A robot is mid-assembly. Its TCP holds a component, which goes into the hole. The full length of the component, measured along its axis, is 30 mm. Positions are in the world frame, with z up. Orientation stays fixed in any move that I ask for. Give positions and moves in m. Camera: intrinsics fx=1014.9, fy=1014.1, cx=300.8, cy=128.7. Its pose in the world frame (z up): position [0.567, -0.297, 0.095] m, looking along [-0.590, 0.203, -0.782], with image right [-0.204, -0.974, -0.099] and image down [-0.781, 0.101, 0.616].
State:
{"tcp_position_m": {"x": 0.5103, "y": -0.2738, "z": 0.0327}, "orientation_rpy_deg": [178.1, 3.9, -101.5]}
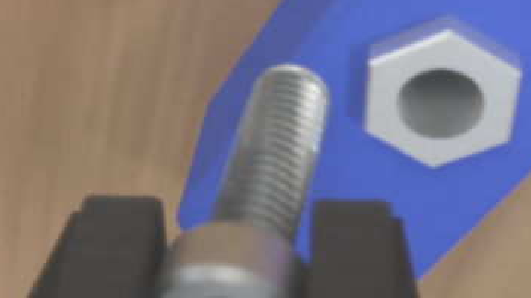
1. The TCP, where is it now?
{"x": 0.5103, "y": -0.2738, "z": 0.0327}
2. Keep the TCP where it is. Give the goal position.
{"x": 0.5103, "y": -0.2738, "z": 0.0327}
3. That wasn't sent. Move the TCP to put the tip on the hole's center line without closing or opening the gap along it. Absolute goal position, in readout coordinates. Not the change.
{"x": 0.5058, "y": -0.2880, "z": 0.0327}
